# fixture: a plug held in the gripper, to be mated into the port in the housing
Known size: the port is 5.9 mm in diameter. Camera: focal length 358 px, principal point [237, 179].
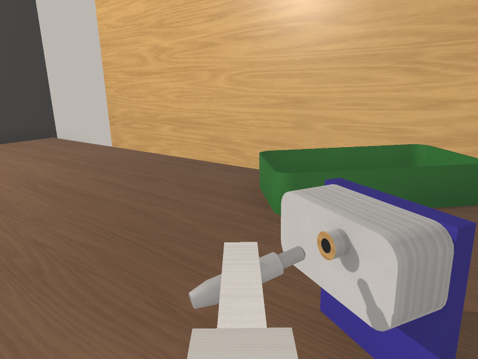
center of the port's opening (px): [325, 245]
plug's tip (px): [302, 252]
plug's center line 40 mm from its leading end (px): [203, 295]
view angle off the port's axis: 56 degrees
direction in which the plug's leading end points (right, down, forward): [0.90, -0.30, 0.33]
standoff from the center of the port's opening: 10.8 mm
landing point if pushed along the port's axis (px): [326, 246]
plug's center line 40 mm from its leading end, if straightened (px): [201, 277]
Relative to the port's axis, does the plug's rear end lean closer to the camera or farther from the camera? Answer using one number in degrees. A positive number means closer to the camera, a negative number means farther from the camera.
-6
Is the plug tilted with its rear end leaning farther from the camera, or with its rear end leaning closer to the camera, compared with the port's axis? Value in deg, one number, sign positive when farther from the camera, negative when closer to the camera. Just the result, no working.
6
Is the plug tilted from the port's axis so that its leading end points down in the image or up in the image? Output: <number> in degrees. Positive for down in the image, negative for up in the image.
-9
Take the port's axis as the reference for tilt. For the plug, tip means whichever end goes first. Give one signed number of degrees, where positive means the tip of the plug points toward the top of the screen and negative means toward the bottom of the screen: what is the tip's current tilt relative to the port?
9
